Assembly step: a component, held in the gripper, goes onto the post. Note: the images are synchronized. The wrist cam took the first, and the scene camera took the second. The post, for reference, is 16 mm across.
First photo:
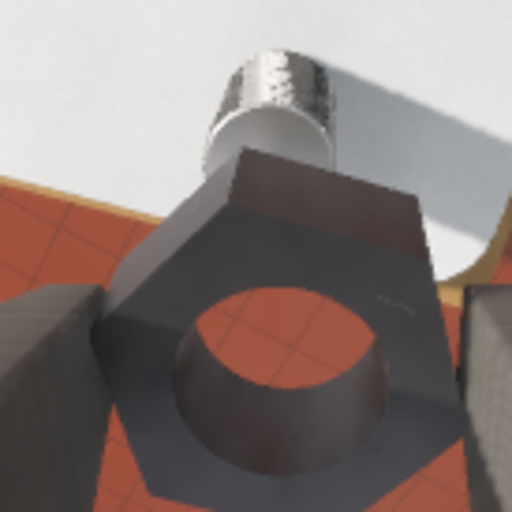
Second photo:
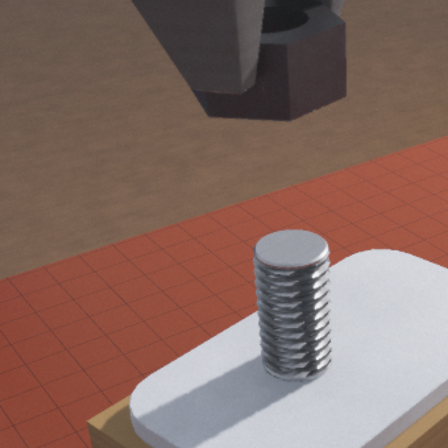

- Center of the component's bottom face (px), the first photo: (287, 306)
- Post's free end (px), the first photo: (268, 167)
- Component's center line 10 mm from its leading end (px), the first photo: (282, 362)
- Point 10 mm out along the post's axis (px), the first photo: (263, 197)
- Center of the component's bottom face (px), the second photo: (267, 93)
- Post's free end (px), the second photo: (290, 246)
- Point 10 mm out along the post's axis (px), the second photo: (288, 202)
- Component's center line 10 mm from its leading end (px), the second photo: (264, 39)
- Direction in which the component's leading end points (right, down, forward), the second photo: [0.03, 0.84, 0.55]
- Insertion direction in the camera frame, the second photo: [0.04, 0.84, 0.55]
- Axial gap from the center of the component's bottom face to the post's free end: 33.5 mm
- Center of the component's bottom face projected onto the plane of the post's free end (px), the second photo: (277, 252)
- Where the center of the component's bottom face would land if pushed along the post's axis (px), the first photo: (298, 177)
